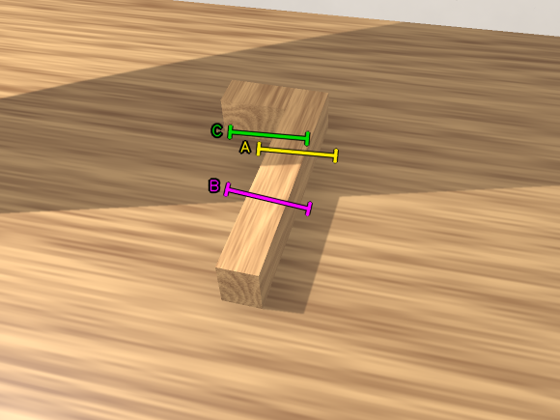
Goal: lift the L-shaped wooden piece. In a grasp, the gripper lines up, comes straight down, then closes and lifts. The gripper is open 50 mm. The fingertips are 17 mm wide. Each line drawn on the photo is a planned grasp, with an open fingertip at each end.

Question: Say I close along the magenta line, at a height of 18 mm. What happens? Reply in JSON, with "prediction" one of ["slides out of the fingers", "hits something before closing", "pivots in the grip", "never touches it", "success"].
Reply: {"prediction": "success"}
